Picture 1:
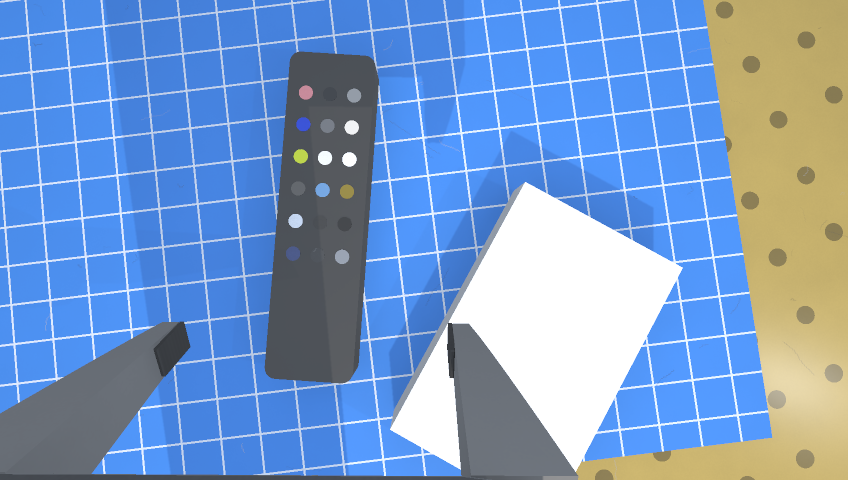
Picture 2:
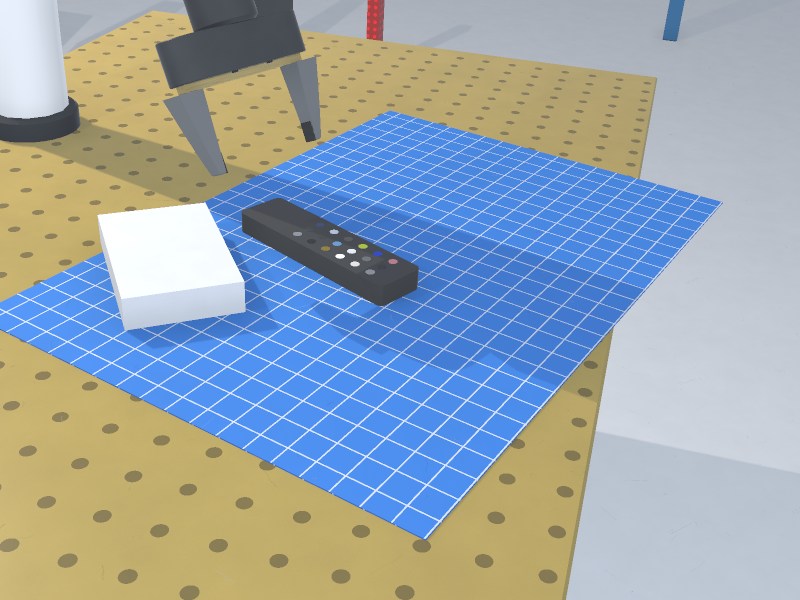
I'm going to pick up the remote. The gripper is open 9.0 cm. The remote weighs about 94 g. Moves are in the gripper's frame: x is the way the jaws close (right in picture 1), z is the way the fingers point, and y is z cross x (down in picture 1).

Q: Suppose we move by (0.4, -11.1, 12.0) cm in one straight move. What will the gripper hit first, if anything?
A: Nothing
